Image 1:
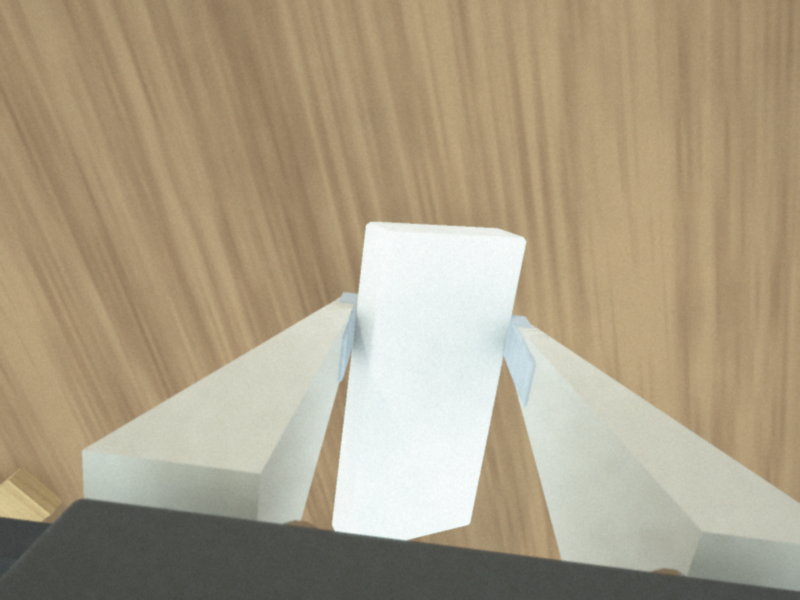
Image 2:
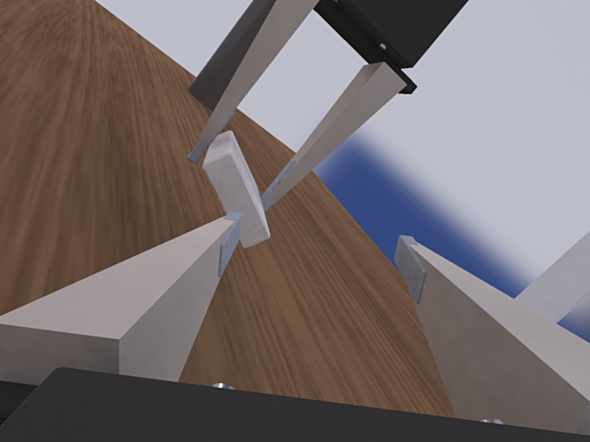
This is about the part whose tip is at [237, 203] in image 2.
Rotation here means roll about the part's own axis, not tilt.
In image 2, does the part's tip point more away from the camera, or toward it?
toward
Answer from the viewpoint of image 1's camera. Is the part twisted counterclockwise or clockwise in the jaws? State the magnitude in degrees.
counterclockwise, 28°
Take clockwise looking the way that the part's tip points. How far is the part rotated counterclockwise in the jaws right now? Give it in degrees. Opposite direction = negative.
28
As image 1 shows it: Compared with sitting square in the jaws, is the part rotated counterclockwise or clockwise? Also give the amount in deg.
counterclockwise, 28°
